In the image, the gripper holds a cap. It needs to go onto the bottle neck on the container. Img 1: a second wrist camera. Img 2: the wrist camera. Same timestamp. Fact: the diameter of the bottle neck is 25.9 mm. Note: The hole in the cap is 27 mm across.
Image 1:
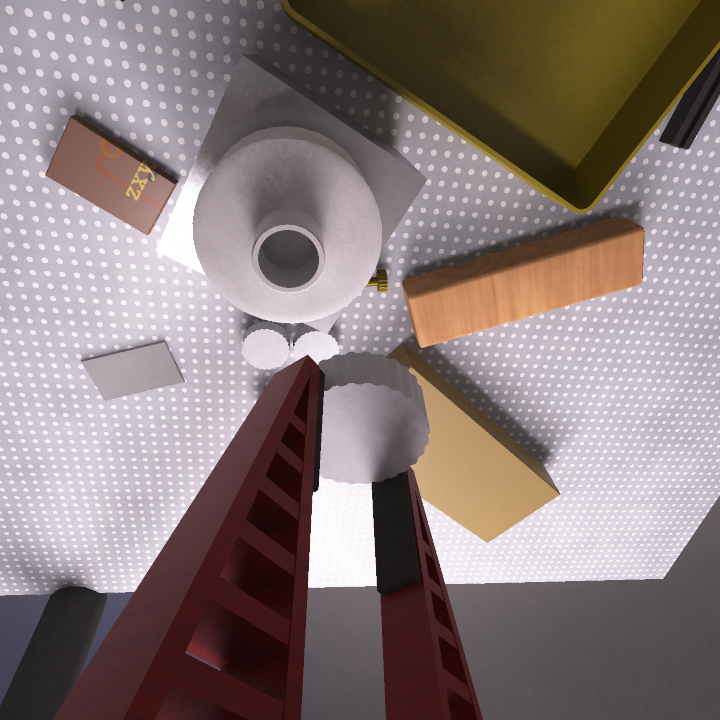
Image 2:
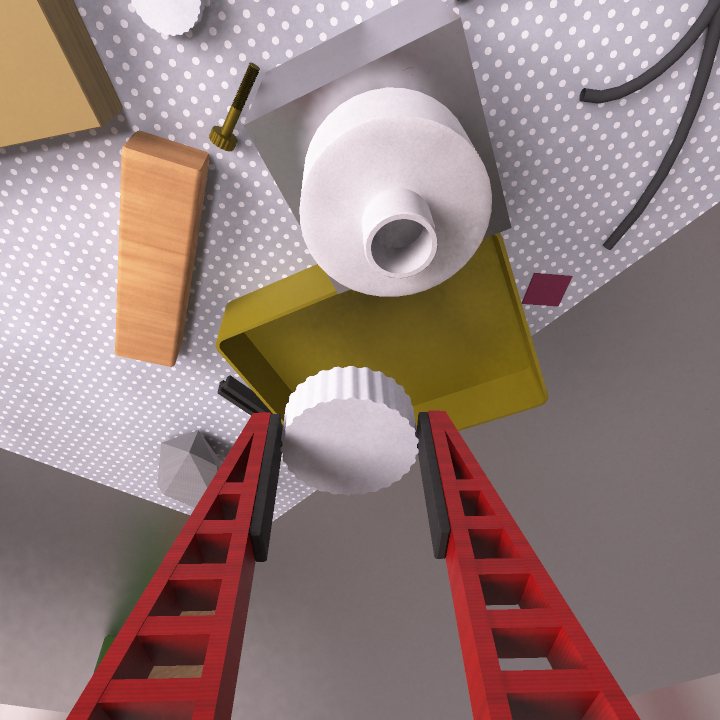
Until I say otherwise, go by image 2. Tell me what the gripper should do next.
Swing the cap's tail end 6° away from the viewer, pivoting on its leading end. Move the cap 20 mm to the right and 5 mm toward the viewer. Then guide it straight on.
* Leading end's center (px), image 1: [358, 404]
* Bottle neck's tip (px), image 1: [288, 259]
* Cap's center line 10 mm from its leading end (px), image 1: [359, 433]
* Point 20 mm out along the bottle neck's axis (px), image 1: [287, 282]
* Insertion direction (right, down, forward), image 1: [-0.11, -0.52, 0.85]
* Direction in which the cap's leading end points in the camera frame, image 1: [-0.02, -0.59, 0.81]
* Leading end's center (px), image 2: [349, 417]
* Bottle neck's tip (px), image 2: [401, 247]
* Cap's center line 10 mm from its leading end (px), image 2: [349, 446]
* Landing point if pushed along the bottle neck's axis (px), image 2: [345, 266]
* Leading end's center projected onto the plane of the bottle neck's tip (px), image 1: [338, 289]
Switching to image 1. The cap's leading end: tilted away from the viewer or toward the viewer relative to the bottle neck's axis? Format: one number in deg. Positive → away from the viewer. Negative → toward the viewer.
-4
